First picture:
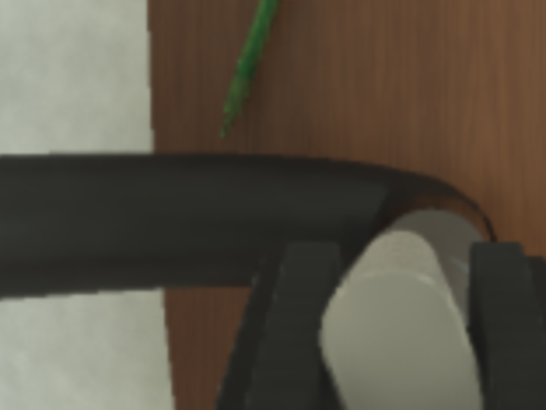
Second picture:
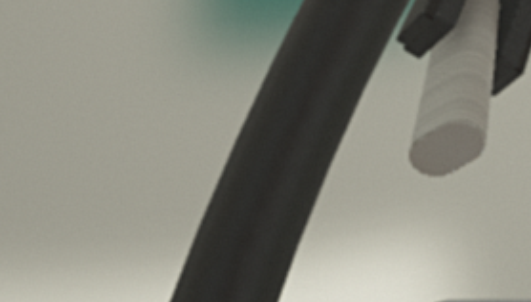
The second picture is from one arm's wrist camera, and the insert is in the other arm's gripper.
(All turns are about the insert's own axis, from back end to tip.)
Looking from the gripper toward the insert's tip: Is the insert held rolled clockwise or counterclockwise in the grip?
Counterclockwise
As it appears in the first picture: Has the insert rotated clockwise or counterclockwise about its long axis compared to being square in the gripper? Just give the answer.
Counterclockwise
